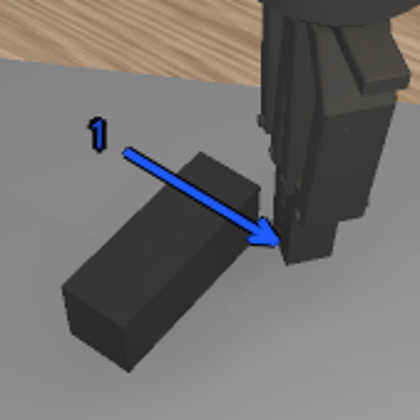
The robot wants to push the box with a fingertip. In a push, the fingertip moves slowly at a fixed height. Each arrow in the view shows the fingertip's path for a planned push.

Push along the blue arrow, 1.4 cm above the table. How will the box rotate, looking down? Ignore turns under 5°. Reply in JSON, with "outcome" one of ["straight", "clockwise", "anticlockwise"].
{"outcome": "clockwise"}
